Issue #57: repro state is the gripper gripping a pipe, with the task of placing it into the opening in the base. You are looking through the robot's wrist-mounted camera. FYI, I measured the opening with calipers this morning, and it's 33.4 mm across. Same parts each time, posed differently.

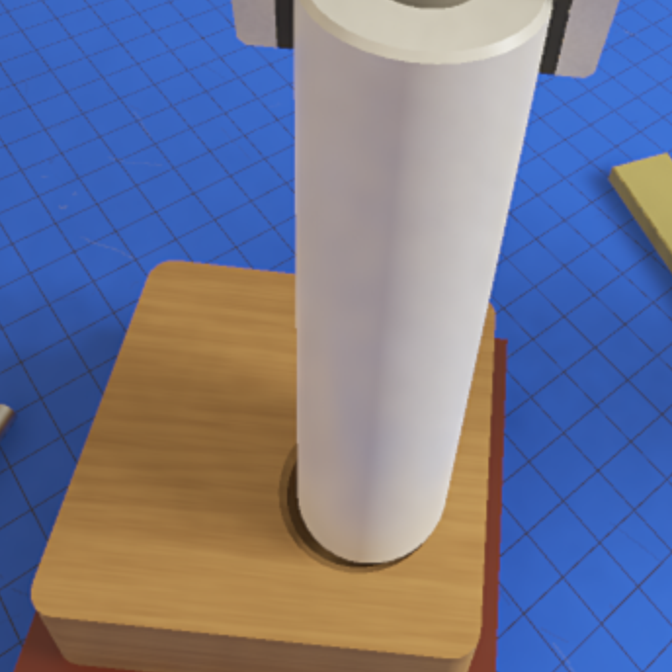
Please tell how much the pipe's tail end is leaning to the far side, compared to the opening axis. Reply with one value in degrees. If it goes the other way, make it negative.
2
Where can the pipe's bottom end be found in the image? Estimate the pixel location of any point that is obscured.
(372, 486)
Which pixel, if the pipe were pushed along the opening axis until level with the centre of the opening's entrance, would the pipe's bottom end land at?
(372, 487)

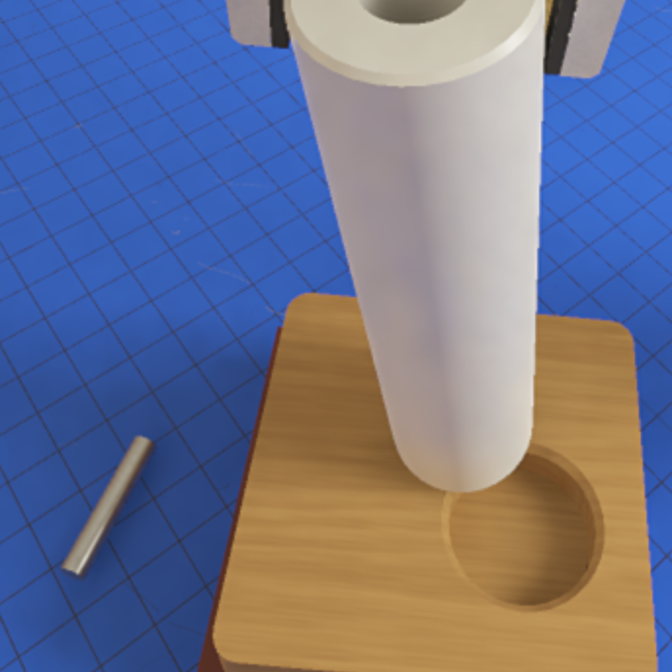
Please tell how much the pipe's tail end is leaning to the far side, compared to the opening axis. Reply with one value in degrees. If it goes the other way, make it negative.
-5
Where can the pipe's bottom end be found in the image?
(462, 419)
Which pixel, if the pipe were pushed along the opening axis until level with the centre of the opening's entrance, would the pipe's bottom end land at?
(460, 429)

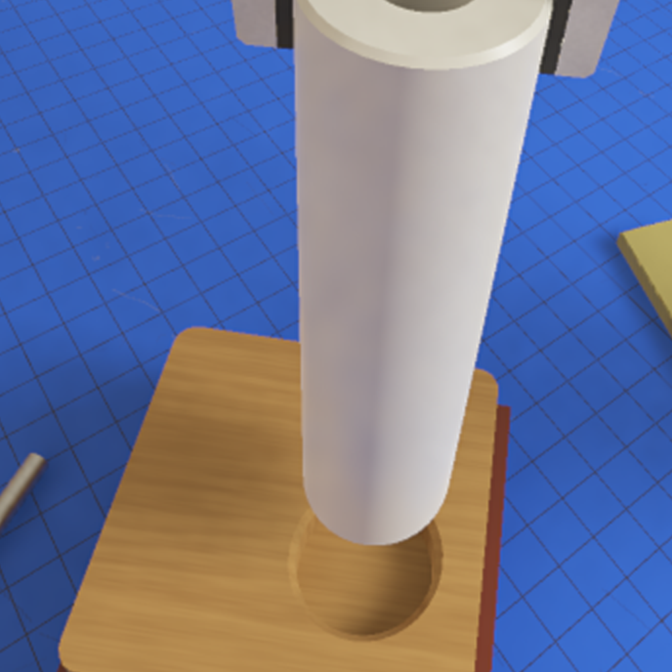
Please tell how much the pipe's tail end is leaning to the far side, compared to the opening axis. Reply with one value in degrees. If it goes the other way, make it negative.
0
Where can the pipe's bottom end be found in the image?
(377, 469)
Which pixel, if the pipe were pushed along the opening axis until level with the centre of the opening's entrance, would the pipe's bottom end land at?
(372, 519)

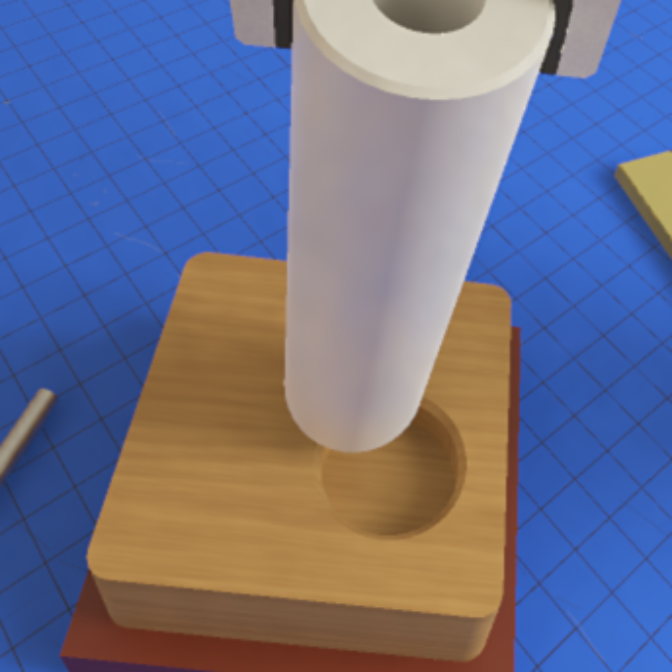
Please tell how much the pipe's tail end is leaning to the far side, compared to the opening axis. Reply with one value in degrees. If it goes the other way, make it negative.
-9
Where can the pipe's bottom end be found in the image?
(354, 381)
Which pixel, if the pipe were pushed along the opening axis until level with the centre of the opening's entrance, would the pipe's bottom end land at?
(353, 406)

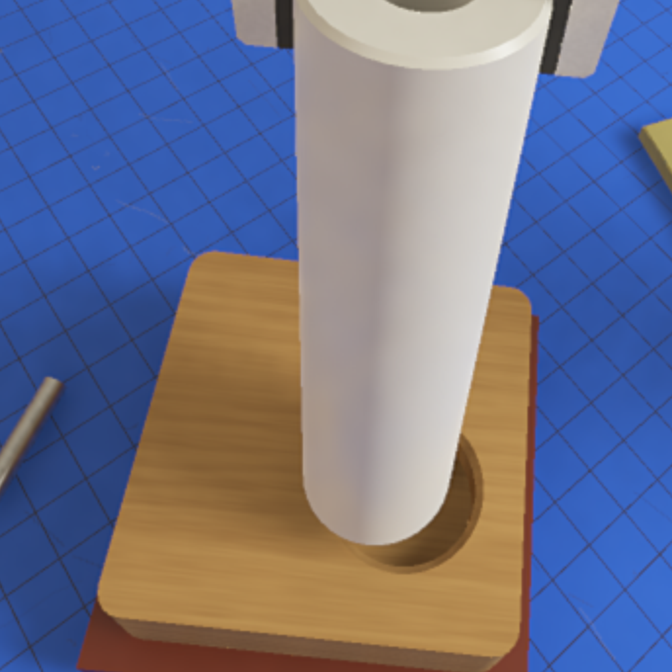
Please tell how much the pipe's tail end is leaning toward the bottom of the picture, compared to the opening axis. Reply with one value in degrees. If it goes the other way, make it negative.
-9
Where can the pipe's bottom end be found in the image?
(377, 469)
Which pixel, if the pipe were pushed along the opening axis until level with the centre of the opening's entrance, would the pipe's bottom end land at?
(375, 480)

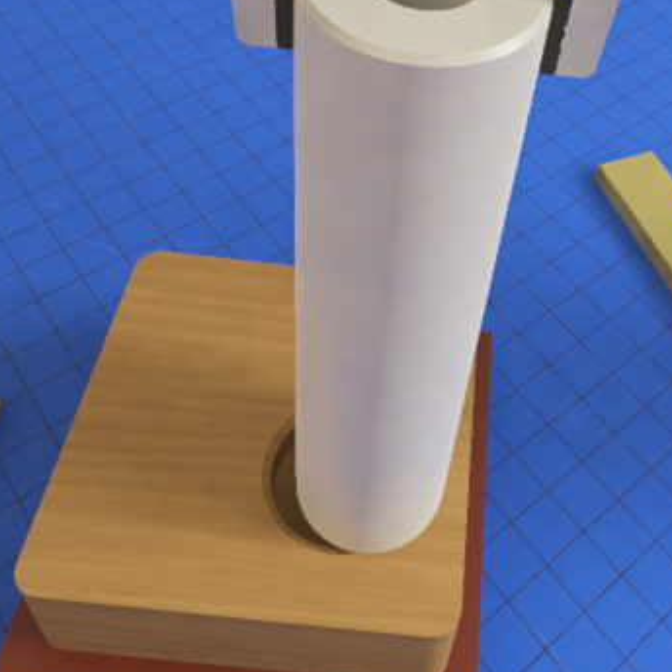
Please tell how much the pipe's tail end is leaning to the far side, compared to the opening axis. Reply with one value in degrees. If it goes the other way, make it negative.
0
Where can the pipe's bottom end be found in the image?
(370, 476)
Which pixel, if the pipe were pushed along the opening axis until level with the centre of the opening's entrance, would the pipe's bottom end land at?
(370, 477)

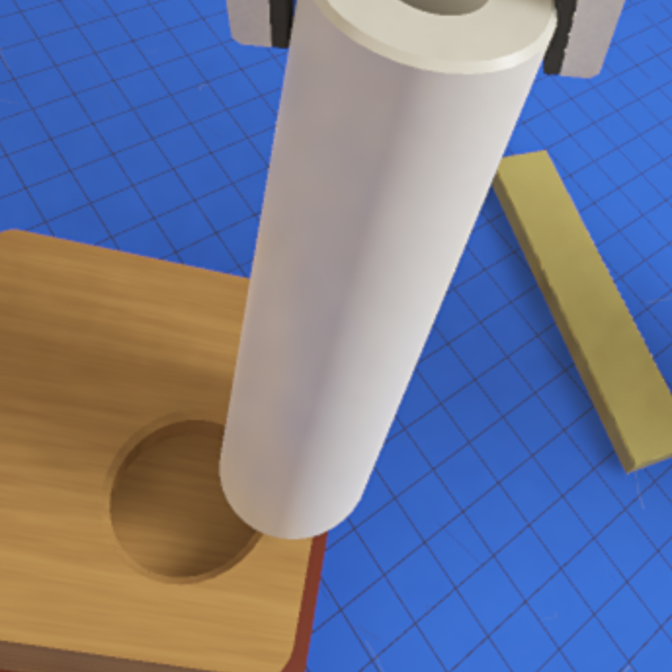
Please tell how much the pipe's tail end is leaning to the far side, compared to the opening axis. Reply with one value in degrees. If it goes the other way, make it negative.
5
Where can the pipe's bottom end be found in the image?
(295, 462)
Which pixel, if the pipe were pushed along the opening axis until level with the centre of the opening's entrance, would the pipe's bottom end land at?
(291, 471)

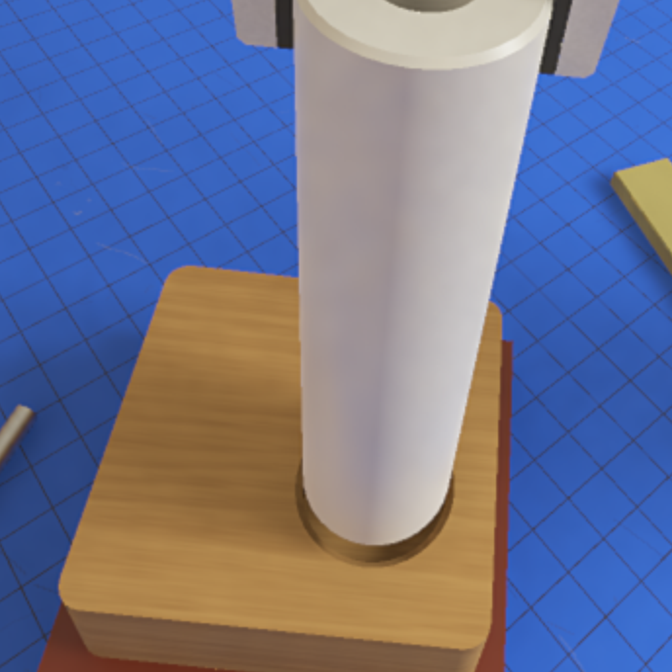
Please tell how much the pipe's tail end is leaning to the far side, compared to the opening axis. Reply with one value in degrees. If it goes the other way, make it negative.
0
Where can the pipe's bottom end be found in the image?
(377, 469)
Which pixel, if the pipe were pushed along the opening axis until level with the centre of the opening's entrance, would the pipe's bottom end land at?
(375, 483)
